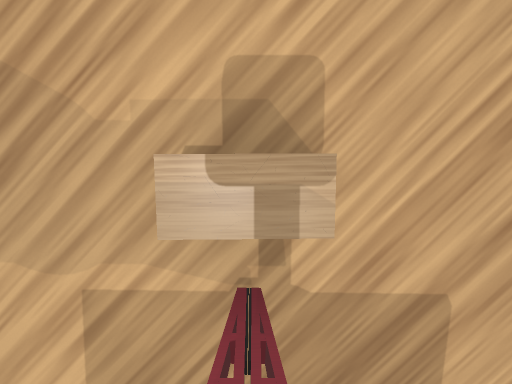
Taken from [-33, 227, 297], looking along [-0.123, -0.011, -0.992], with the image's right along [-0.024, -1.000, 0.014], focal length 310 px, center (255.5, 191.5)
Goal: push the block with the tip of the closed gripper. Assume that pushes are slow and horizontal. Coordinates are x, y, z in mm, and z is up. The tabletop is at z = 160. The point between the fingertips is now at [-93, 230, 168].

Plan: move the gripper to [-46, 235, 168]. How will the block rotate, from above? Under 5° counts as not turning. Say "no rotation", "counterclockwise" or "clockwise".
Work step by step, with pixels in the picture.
The push goes from [249, 294] to [231, 186].
In the picture, it goes mostly up.
The center of mass is at [246, 190].
The push's line passes left of the center of mass.
Pushing up, left of the center of mass, turns it clockwise.
Answer: clockwise

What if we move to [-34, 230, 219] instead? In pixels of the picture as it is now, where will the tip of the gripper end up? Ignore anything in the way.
[241, 157]
